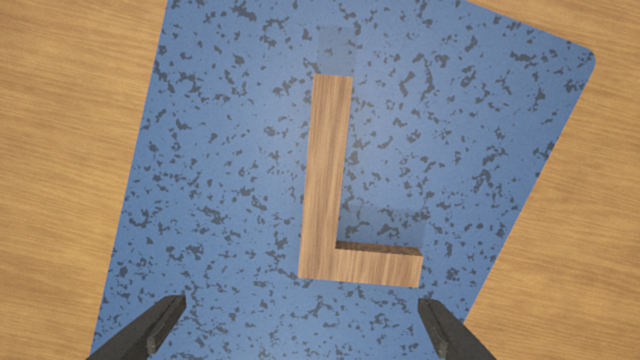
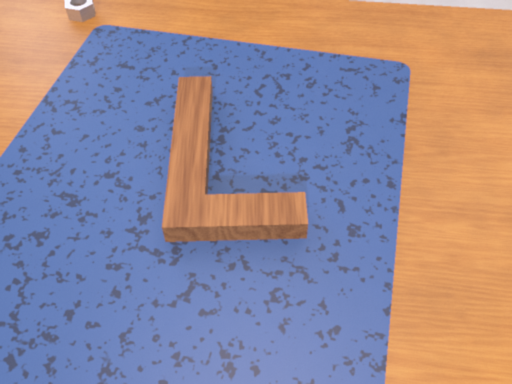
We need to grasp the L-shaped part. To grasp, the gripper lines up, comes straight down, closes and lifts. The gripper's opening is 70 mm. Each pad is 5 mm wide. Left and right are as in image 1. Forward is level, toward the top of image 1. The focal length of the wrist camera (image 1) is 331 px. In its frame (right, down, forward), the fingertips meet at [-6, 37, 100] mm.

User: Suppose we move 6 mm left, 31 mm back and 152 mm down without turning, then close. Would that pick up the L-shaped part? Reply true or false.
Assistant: true

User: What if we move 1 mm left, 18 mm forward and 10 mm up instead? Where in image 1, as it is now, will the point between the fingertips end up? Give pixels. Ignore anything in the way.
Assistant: [293, 262]

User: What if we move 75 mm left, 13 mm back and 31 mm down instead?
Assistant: [121, 285]

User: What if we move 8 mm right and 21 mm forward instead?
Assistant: [330, 238]
